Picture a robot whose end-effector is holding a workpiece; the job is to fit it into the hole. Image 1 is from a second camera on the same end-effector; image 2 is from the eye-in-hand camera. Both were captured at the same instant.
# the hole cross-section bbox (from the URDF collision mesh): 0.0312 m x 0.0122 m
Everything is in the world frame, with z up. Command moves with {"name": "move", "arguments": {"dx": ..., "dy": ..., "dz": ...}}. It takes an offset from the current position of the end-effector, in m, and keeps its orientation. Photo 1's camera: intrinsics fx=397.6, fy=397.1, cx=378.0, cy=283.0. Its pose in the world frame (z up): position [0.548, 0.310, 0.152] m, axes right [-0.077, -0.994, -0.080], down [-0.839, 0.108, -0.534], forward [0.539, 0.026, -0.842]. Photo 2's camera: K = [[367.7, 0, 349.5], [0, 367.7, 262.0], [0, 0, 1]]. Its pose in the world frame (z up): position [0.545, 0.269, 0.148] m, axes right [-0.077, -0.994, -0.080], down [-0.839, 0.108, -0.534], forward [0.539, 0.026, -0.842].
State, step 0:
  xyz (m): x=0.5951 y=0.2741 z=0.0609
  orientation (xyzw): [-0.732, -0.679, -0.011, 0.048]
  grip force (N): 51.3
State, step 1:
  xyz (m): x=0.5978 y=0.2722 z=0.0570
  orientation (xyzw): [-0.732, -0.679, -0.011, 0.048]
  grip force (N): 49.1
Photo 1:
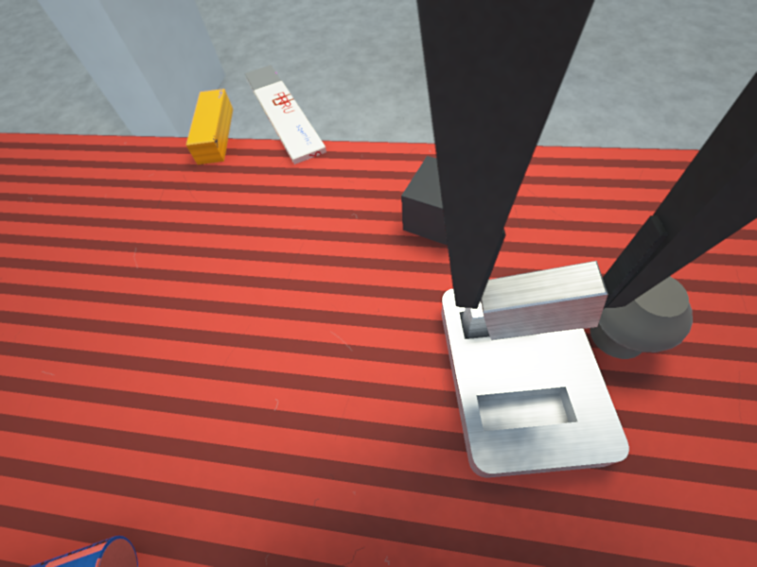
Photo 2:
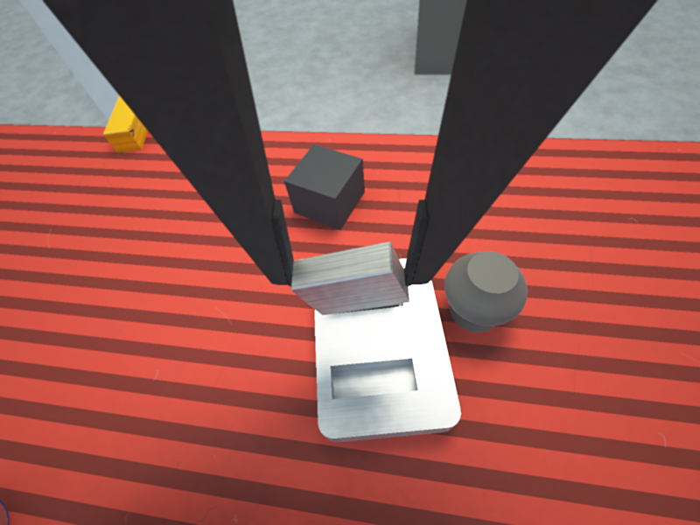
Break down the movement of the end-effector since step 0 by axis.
x=0.0027 y=-0.0019 z=-0.0039
